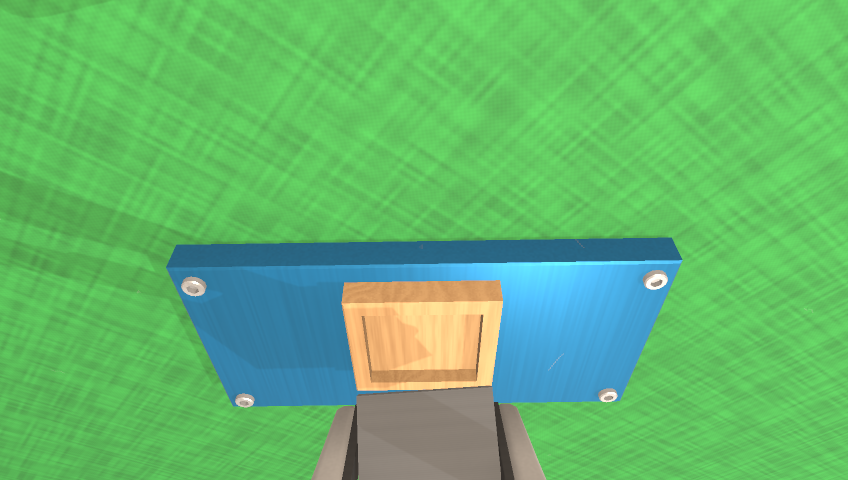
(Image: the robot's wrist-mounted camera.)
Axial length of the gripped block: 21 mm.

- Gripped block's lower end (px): (423, 392)
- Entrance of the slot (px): (423, 350)
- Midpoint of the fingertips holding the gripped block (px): (427, 415)
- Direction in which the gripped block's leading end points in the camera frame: [-0.06, -0.95, 0.31]
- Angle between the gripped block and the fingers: 52°
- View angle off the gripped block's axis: 88°
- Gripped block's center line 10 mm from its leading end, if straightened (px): (424, 432)
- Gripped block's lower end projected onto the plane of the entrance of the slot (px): (423, 340)
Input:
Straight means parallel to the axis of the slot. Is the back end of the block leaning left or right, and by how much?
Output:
Right, 3°
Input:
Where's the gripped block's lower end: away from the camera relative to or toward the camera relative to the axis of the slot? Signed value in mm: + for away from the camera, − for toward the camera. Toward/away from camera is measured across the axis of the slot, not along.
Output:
-4.7
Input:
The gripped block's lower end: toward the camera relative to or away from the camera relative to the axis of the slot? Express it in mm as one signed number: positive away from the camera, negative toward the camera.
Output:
-4.7
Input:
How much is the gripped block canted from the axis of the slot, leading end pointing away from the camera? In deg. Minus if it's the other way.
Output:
-29
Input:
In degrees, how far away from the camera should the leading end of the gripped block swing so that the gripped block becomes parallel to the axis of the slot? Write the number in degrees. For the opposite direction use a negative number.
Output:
+29
